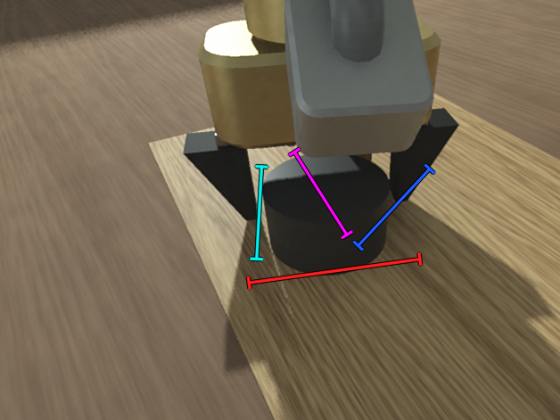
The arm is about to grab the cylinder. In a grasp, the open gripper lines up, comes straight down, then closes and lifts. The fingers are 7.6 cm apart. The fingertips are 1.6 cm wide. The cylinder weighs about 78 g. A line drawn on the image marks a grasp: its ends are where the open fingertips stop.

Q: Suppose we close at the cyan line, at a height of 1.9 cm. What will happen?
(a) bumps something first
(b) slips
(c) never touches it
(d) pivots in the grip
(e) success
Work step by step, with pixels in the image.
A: Open fingertips: (261, 166) and (256, 258)
Way in: clear.
The fingers overlap it by 1.2 cm from their tips.
They meet a corner or a slope.
That's too steep for friction to hold.
Answer: b
